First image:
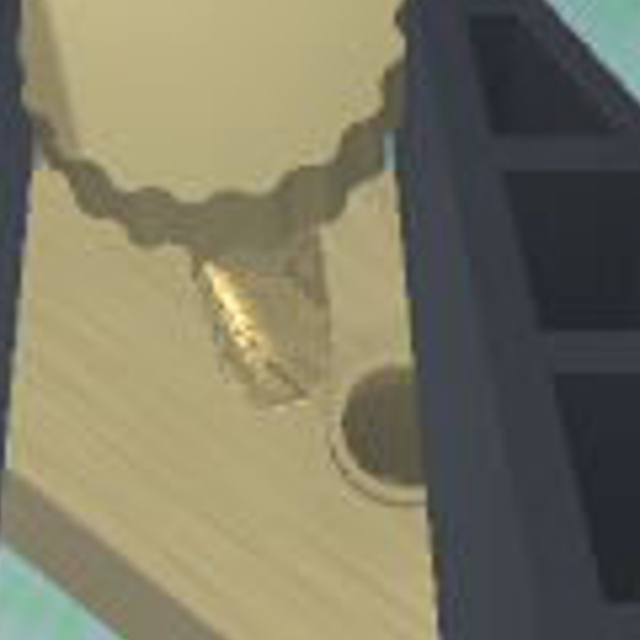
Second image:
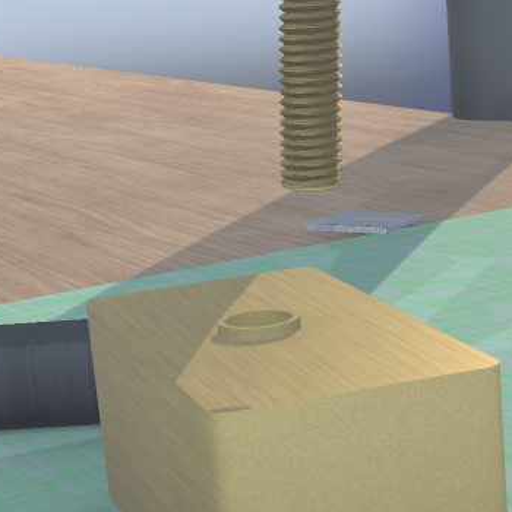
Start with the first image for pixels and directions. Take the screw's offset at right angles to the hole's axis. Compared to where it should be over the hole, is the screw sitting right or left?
left

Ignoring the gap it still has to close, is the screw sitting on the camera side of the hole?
Yes

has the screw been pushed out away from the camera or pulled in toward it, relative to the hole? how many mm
pulled in toward the camera, 3.1 mm

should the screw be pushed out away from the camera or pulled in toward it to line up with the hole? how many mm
pushed out away from the camera, 3.1 mm

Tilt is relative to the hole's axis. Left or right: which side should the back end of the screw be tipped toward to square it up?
Right
